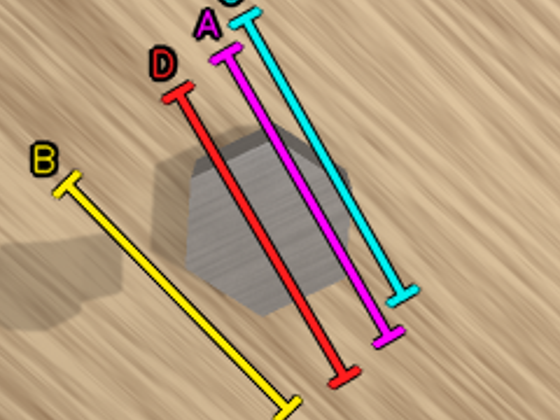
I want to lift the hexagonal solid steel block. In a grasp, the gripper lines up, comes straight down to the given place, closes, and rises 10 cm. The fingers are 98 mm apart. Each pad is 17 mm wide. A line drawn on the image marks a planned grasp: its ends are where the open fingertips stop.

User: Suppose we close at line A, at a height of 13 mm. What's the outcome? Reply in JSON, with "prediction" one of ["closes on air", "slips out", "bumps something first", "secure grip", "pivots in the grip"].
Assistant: {"prediction": "secure grip"}
